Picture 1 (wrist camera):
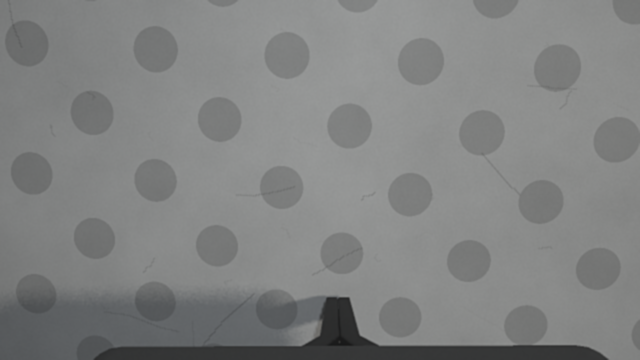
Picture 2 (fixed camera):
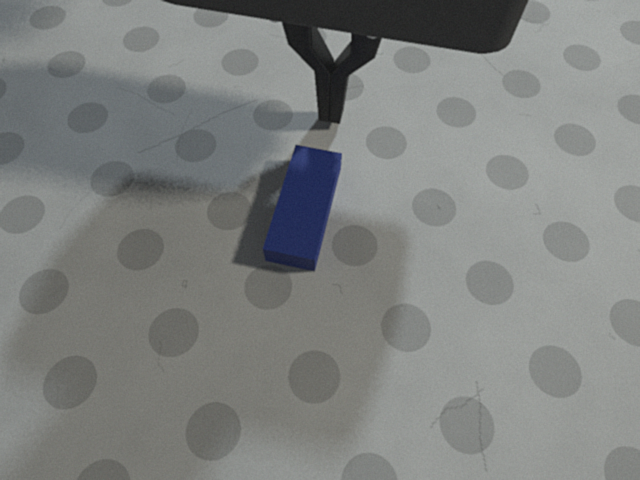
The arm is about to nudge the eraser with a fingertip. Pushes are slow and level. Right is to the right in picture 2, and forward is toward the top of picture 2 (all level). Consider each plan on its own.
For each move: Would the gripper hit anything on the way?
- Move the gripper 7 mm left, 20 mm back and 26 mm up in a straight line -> No
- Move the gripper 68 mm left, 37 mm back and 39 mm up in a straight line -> No
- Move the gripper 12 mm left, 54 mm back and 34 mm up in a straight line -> No
